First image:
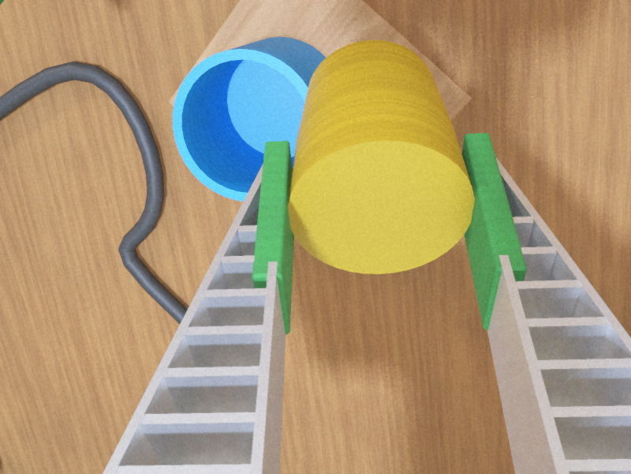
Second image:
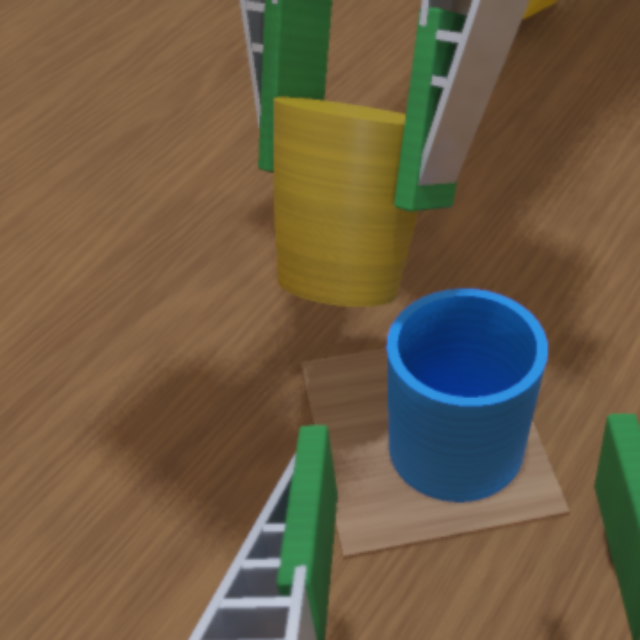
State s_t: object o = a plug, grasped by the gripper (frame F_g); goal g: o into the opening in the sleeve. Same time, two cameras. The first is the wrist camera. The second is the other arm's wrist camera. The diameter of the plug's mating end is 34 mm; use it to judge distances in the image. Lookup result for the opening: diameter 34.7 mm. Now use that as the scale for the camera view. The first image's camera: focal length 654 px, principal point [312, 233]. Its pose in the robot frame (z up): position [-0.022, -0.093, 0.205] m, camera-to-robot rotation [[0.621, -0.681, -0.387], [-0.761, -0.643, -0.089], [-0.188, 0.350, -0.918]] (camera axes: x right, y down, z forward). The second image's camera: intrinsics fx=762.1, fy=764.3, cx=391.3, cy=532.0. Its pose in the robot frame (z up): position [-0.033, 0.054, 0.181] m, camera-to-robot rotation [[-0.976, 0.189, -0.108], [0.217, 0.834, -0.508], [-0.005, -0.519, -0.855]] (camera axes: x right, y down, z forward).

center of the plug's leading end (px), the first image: [370, 97]
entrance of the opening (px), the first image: [245, 128]
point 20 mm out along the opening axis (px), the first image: [220, 146]
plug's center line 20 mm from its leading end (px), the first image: [375, 151]
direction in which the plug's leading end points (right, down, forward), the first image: [0.01, -0.72, 0.69]
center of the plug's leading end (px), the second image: [337, 287]
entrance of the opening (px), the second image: [467, 344]
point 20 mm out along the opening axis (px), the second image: [474, 279]
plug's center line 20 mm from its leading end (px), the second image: [346, 202]
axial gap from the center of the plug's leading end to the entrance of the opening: 7.0 mm
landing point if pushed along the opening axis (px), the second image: [339, 309]
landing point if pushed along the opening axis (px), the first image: [373, 92]
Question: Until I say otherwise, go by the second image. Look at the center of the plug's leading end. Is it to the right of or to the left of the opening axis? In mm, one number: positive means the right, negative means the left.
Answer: -32.4
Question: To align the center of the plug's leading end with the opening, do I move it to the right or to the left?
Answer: right
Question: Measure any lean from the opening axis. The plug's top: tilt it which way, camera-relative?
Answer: Toward the camera.
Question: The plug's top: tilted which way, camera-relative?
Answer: Away from the camera.
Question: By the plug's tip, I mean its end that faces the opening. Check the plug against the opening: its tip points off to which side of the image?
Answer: Left
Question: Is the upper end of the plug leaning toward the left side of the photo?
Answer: No
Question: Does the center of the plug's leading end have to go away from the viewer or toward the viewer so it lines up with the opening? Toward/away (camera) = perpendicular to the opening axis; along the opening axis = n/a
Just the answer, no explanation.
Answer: toward
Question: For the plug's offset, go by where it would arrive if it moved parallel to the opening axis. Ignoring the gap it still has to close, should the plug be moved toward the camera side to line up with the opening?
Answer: Yes
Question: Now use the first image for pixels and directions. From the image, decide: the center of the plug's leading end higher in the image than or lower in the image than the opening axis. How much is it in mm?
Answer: 10.1 mm higher
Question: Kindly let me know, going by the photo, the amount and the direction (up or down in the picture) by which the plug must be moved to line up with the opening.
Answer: Down, 10.1 mm
